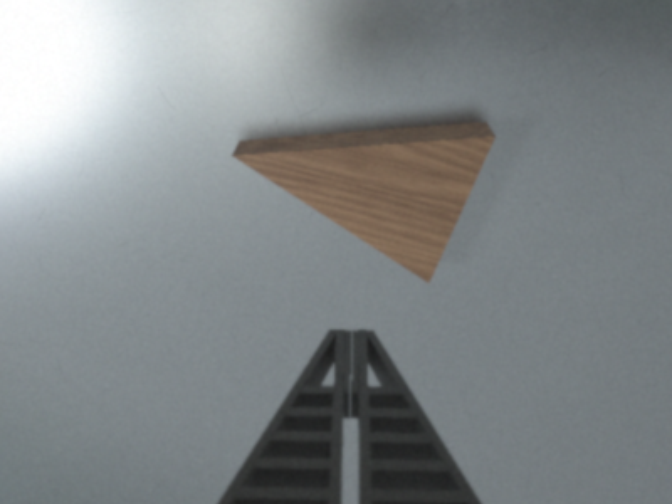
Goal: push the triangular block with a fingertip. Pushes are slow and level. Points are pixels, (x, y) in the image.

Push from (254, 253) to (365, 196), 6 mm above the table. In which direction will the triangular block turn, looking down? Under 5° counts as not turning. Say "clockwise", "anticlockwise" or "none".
none
